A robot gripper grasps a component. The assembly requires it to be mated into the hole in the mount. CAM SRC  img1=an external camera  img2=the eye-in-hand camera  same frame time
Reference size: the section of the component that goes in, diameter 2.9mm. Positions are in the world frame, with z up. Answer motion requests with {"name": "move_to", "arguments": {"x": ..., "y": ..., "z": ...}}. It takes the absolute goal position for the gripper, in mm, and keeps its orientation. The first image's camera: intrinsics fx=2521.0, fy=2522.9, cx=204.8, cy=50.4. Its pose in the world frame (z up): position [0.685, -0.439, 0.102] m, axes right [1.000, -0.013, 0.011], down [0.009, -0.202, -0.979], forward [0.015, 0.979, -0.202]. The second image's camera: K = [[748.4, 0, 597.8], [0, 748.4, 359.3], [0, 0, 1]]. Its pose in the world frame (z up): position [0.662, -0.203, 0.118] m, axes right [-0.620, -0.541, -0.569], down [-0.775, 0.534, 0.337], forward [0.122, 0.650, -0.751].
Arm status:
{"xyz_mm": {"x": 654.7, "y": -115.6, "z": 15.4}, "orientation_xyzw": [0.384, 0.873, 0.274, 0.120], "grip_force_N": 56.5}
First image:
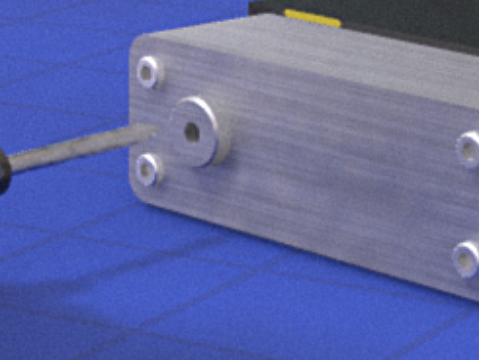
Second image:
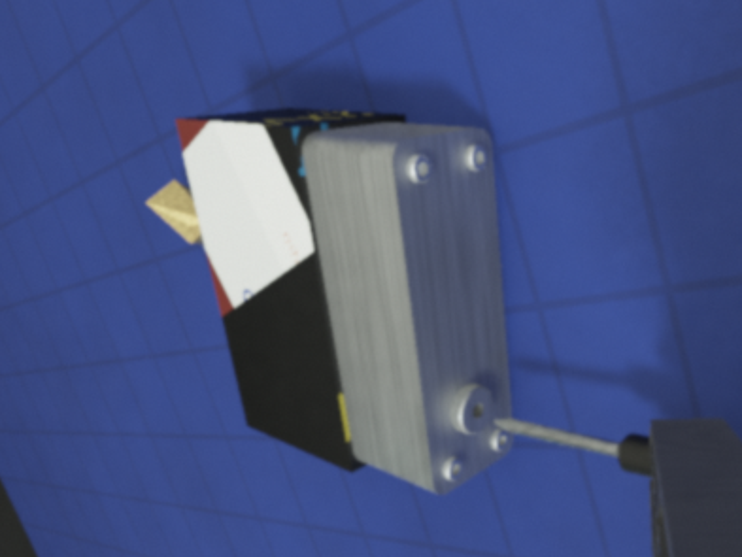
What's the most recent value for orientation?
[0.384, 0.873, 0.274, 0.120]

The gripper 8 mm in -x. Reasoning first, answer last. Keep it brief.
Now at {"x": 654.7, "y": -115.6, "z": 15.4}
Move by {"x": -8.0, "y": 0.0, "z": 0.0}
x: 654.7 - 8.0 = 646.7
y: -115.6 + 0.0 = -115.6
z: 15.4 + 0.0 = 15.4
=> {"name": "move_to", "arguments": {"x": 646.7, "y": -115.6, "z": 15.4}}
